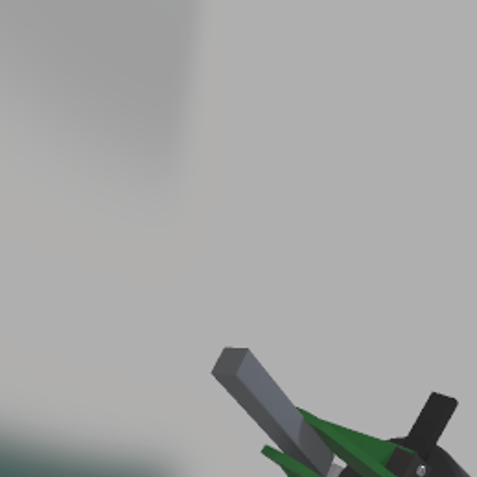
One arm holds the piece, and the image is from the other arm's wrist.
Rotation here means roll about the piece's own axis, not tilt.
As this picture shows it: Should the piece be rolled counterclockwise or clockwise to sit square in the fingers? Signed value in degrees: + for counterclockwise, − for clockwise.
-15.0

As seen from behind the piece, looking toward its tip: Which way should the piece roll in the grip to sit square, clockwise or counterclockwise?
counterclockwise

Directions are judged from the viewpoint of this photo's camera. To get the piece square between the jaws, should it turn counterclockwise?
no
